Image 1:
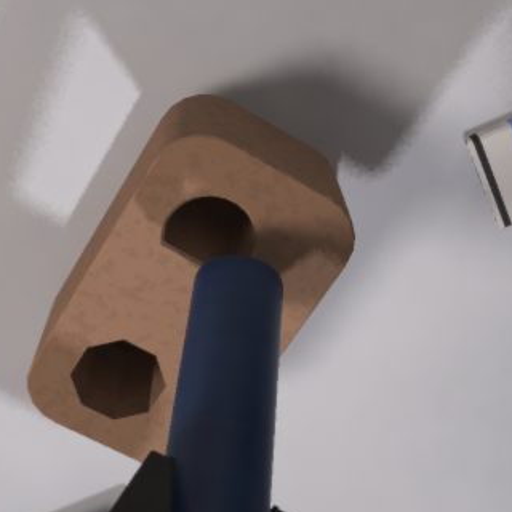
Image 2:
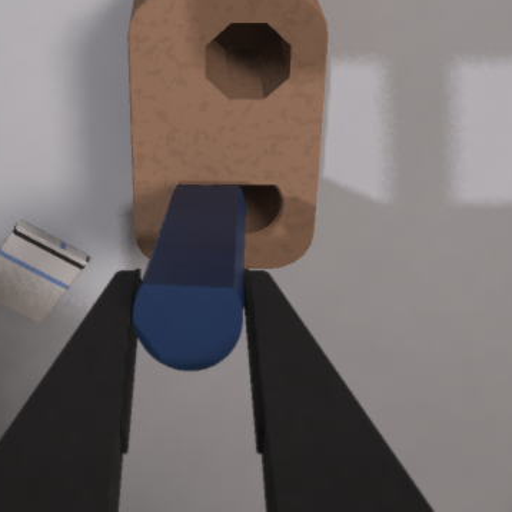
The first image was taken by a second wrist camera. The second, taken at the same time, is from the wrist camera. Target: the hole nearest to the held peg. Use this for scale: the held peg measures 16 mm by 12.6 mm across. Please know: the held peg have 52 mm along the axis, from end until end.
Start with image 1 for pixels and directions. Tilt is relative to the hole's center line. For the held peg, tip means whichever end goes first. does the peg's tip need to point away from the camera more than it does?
yes

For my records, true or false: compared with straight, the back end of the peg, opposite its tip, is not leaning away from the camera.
False

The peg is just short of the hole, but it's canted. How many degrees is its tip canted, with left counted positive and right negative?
-6°

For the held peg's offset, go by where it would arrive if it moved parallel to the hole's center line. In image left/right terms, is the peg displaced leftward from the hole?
No

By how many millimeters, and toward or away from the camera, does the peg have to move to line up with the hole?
7 mm toward the camera.

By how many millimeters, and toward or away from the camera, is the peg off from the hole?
7 mm away from the camera.

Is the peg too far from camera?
Yes
